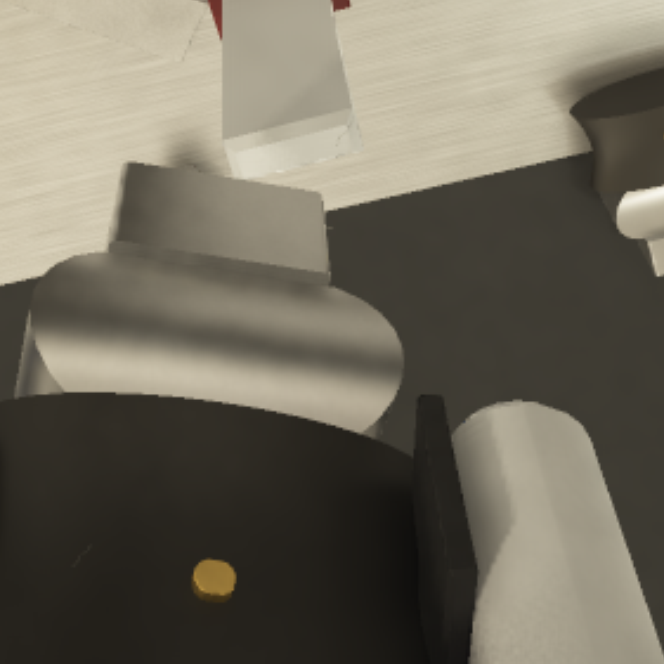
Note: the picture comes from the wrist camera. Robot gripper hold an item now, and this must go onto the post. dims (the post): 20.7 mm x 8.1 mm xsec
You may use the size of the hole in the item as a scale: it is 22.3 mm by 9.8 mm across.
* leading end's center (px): [214, 214]
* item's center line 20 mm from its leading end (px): [208, 353]
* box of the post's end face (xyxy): [234, 124, 353, 179]
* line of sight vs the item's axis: 44 degrees
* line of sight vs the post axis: 37 degrees
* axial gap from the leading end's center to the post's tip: 22 mm
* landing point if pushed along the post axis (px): [215, 112]
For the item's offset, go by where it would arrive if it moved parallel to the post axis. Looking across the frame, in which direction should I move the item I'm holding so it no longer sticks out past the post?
To the right.
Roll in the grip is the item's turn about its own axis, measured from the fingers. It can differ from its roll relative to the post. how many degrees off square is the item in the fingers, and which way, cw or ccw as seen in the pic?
13° cw
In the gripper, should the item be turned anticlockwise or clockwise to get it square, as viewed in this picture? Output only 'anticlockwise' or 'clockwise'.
anticlockwise
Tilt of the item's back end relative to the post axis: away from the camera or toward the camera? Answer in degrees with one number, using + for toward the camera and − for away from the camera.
-4
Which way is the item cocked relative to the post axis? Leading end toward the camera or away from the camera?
toward
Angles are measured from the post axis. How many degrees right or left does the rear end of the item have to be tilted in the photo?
2° right.
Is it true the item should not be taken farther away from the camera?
No
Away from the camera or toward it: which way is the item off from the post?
toward
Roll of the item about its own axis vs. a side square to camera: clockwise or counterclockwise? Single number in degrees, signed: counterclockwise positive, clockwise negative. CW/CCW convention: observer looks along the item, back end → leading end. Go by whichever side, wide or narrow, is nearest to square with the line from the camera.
-9
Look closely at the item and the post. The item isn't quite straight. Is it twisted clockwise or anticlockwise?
clockwise
